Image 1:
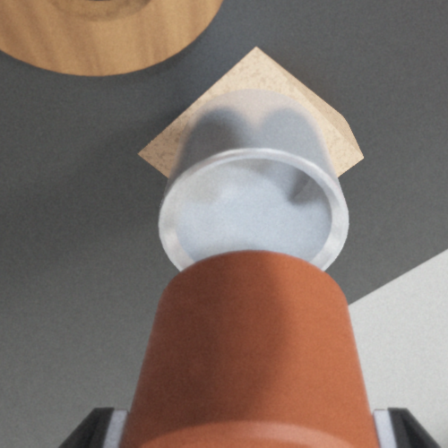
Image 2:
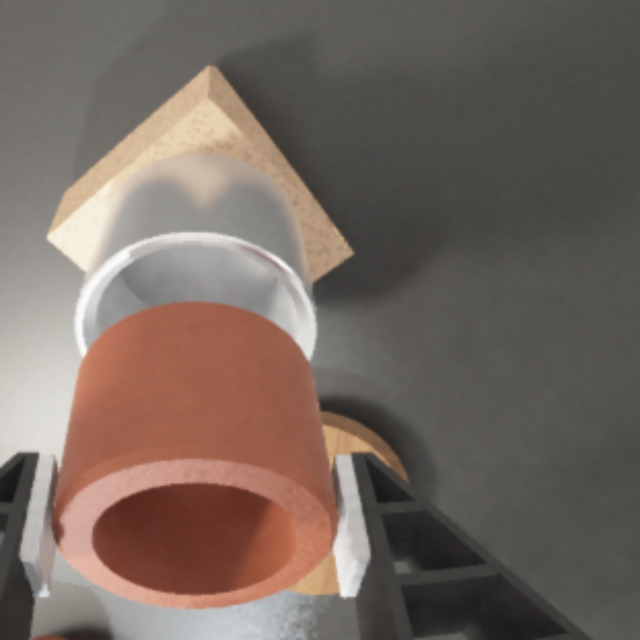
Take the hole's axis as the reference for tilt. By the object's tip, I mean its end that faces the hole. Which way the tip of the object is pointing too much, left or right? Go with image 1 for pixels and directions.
It points too much to the right.
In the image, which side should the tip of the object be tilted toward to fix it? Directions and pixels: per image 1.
Left
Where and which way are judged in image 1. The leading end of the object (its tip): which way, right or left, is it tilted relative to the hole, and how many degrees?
Right, 2°
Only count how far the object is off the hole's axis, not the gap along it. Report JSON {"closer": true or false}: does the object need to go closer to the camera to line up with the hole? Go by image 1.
{"closer": true}
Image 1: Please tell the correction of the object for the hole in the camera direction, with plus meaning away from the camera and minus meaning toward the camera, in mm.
-4 mm
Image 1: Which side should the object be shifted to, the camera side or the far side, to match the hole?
The camera side, 4 mm.
